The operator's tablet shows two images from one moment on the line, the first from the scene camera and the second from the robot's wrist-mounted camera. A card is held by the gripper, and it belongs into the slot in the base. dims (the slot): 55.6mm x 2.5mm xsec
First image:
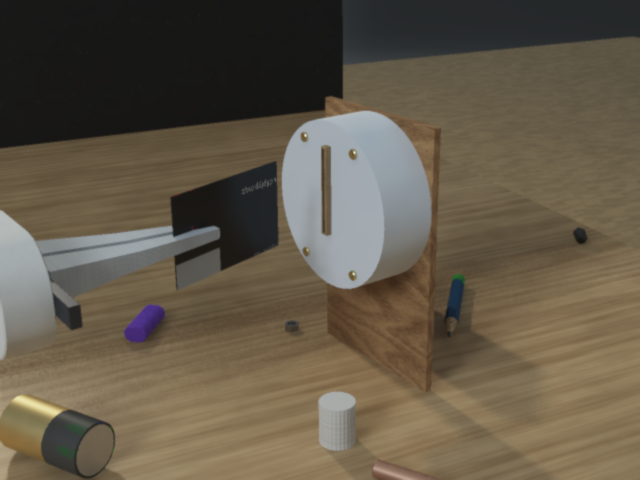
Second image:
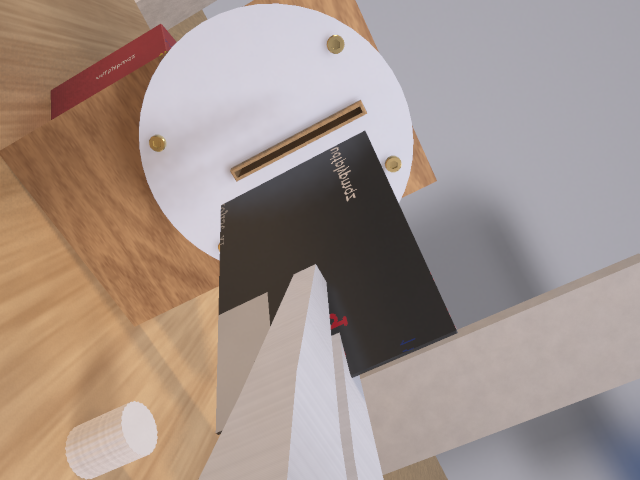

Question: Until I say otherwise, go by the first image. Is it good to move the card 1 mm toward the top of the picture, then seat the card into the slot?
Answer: No. Swing the card's back end 6° toward the top of the picture and 15° to the far side, pivoting on its tip. Then make that move, and push it straight in.
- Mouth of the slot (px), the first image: (323, 191)
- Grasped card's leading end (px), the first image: (277, 203)
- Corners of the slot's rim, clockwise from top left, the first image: (321, 148), (324, 149), (324, 233), (322, 232)
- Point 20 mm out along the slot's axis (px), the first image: (297, 197)
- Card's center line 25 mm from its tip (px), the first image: (249, 214)
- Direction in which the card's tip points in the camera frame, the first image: [0.62, -0.29, 0.73]
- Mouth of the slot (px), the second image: (297, 143)
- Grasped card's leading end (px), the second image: (291, 169)
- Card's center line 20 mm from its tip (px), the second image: (297, 203)
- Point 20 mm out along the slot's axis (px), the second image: (294, 156)
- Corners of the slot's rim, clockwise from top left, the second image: (234, 172), (360, 106), (362, 112), (237, 177)
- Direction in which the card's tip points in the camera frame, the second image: [-0.14, -0.61, 0.78]
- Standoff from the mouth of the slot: 35 mm
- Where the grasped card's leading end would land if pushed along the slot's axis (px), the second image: (296, 144)
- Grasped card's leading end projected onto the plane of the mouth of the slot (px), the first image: (323, 192)
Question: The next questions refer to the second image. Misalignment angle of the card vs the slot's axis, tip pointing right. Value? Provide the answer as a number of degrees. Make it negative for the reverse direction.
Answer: -8
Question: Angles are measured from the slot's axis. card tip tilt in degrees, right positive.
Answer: -8
